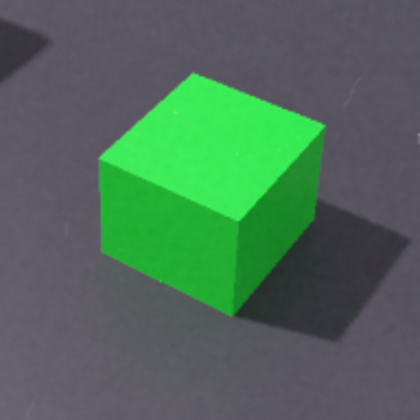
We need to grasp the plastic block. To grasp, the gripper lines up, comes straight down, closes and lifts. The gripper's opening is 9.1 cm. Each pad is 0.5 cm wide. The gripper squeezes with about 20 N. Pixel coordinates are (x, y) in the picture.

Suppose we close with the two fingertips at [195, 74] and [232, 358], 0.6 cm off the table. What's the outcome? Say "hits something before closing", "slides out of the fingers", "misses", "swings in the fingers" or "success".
success
